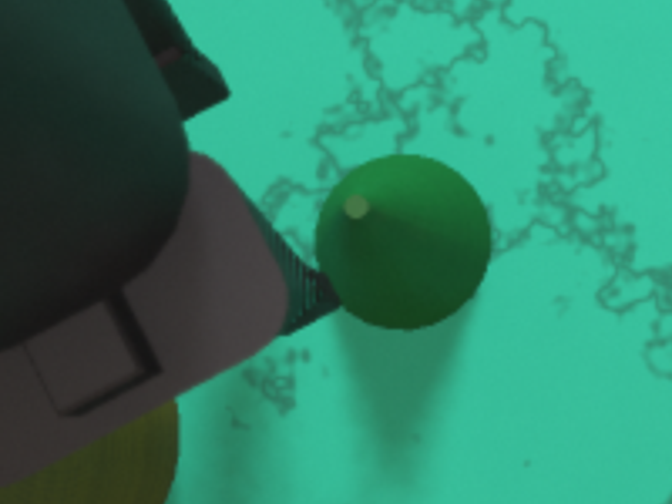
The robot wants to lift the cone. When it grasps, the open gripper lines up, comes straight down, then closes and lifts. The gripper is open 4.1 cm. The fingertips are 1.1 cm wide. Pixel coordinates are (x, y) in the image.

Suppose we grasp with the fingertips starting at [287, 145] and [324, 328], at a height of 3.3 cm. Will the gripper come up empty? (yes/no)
yes
